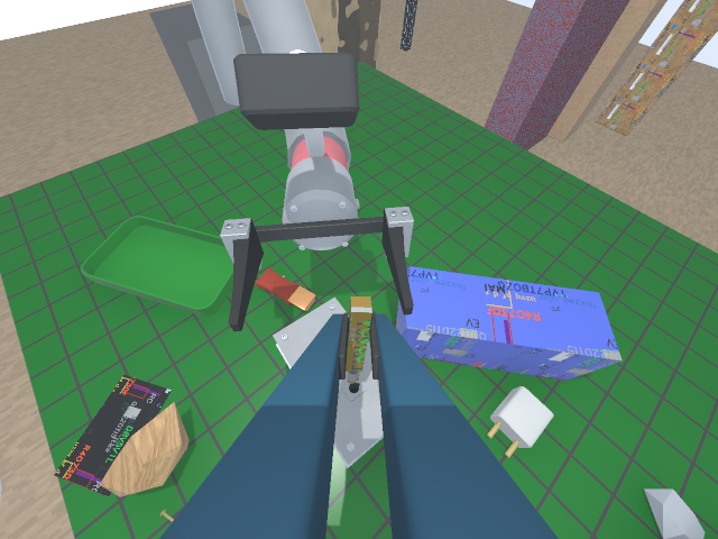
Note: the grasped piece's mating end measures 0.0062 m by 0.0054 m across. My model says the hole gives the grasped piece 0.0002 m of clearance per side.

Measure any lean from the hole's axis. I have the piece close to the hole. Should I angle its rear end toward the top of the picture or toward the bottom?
Bottom
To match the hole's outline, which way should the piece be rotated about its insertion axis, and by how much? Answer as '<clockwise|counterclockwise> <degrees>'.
counterclockwise 34.0
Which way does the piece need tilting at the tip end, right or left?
Right
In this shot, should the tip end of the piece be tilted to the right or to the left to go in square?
It should be tilted to the right.
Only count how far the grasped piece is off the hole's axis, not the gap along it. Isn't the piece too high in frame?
Yes
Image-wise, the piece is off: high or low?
High
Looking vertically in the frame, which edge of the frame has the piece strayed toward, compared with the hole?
The top edge
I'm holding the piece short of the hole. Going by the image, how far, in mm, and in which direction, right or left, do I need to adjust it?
1 mm, right
